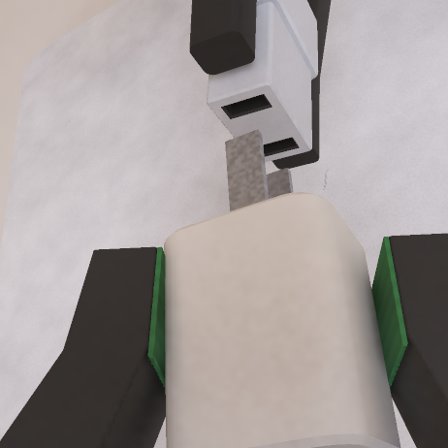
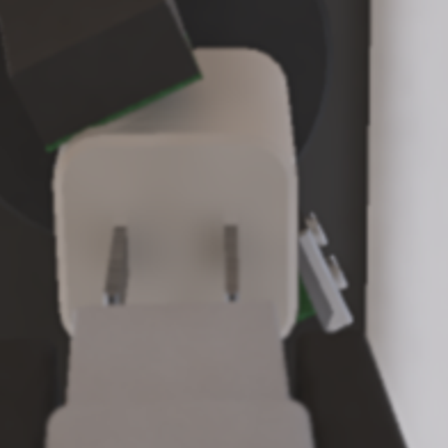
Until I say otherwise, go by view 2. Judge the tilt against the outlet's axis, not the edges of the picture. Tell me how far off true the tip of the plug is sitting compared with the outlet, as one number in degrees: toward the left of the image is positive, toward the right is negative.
2°

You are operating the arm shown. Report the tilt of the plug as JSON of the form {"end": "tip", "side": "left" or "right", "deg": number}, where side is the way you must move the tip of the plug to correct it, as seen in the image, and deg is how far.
{"end": "tip", "side": "right", "deg": 2}

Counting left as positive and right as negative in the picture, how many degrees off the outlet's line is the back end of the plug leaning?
-2°

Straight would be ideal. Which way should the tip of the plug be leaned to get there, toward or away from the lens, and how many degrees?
Away from the lens, 6°

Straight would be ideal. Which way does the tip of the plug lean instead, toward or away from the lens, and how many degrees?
Toward the lens, 6°
